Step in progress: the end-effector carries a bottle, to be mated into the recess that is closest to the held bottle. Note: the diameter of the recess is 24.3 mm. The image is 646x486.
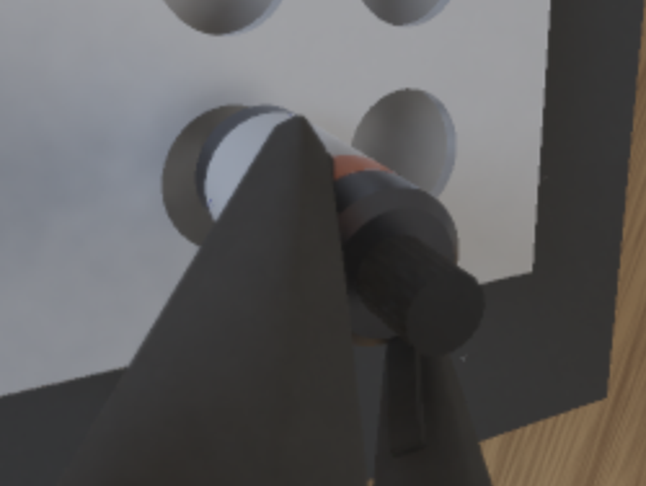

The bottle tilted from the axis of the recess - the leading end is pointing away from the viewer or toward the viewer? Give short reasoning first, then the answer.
Leading end at [255, 167]
50 mm back along its center line: [413, 289]
If it were straight, that would be at [450, 246]
The difference has a component of 14.9 px toward the viewer
At about 6.12 px/mm, that's 14.9 / 6.12 = 2.4 mm
Its rear end leans asin(2.4 / 50) = 3° that way, so its leading end points away from the viewer
So: Away
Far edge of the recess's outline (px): [289, 203]
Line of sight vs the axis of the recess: 30°
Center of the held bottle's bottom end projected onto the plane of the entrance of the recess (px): [247, 164]
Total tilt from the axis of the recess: 8°
